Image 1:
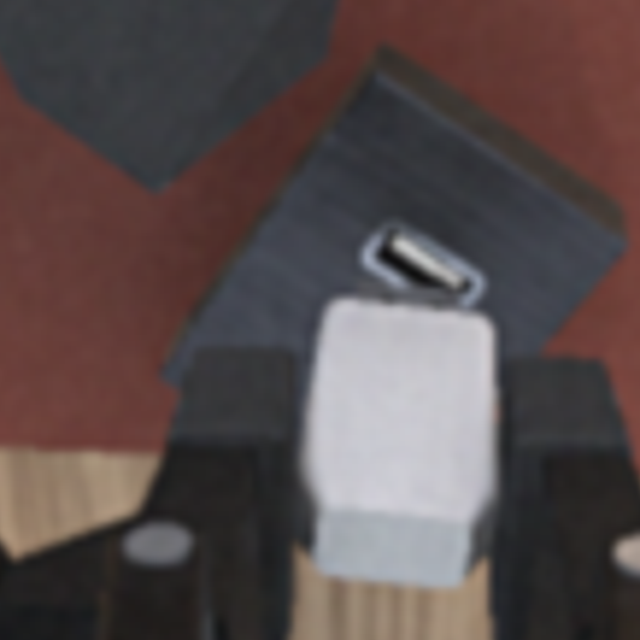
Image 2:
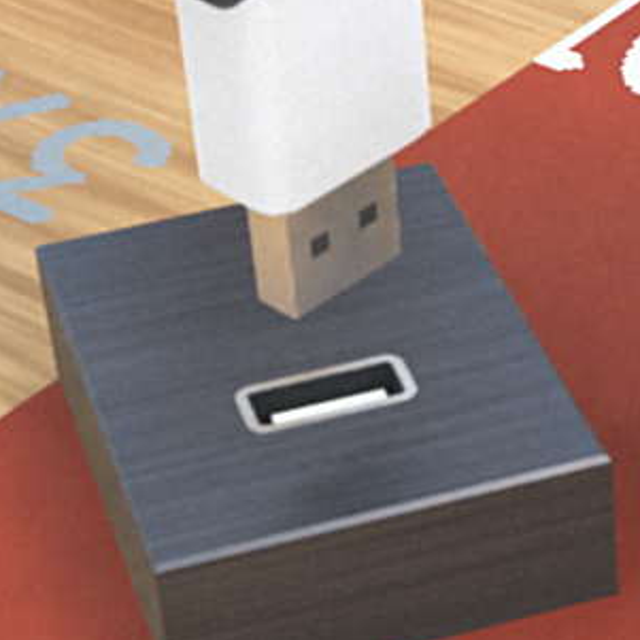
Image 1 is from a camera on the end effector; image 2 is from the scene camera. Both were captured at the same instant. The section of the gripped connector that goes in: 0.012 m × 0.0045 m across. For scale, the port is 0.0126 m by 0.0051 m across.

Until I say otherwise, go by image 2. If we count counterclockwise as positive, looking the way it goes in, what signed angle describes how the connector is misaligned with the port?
28.3°

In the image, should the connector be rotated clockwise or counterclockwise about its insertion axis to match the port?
clockwise

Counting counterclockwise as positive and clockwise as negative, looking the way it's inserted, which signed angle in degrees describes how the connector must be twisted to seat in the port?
-28.3°

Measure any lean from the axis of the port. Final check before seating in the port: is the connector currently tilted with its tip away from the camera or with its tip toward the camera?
It is tilted with its tip 2.3° away from the camera.

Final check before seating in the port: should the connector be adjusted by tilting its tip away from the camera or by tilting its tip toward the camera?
It should be adjusted by tilting its tip 2.3° toward the camera.

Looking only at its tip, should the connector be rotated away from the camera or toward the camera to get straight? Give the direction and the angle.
Toward the camera, 2.3°

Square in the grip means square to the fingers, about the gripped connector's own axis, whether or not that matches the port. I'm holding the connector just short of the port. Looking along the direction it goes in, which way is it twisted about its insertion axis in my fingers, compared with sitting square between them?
Clockwise

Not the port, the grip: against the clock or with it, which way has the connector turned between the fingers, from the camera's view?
with

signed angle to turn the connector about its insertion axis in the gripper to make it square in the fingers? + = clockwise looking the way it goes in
-4.5°

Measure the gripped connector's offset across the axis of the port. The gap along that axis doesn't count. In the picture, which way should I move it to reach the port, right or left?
left

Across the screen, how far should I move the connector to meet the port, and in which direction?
1.5 mm to the left

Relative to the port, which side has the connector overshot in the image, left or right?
Right
